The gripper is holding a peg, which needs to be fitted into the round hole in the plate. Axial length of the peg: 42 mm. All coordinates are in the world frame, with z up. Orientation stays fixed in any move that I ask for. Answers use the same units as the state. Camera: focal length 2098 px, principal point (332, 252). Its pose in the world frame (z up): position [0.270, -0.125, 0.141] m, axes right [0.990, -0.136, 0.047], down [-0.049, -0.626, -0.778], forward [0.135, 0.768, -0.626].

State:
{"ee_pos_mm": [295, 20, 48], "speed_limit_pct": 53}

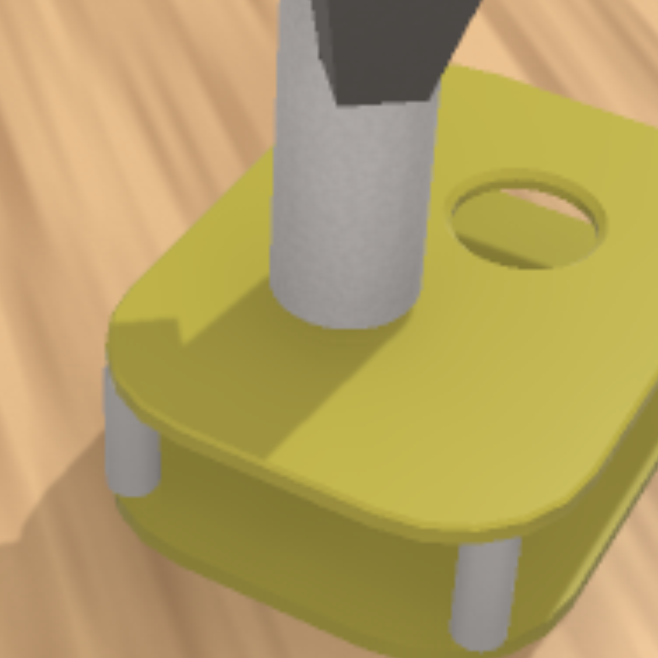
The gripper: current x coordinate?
295

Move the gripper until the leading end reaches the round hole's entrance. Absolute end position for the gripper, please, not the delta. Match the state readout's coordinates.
[314, 30, 47]

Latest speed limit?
53%
